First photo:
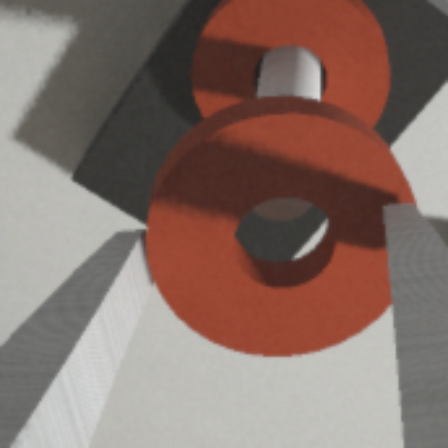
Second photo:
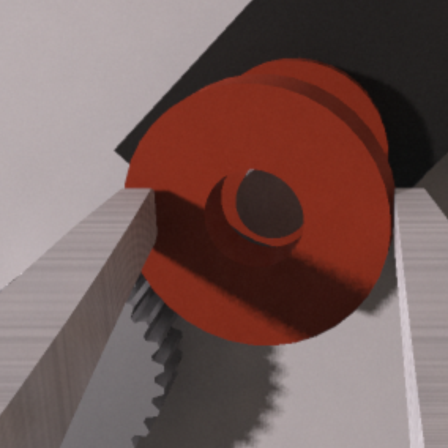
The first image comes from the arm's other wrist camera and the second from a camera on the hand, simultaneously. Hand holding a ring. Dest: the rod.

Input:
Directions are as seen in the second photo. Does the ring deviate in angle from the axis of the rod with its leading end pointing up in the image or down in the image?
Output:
up

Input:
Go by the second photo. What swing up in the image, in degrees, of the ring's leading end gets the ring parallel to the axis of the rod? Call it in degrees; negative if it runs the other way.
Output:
-5

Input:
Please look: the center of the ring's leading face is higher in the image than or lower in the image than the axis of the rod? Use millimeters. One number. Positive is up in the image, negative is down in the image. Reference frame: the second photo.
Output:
1.8
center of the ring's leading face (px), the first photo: [279, 219]
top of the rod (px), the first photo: [279, 188]
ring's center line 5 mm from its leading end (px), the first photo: [282, 233]
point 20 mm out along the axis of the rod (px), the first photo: [272, 256]
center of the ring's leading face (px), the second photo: [267, 201]
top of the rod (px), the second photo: [273, 201]
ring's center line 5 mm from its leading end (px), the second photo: [260, 210]
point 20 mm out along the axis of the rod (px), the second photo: [260, 232]
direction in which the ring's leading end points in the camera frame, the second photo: [0.15, -0.20, 0.97]
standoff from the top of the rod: 6.9 mm
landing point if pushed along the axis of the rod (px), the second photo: [272, 191]
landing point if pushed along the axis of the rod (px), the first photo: [281, 196]

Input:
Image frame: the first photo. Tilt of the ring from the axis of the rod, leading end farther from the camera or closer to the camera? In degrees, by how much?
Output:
farther, 7°

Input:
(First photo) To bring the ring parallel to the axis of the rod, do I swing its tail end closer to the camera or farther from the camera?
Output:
farther
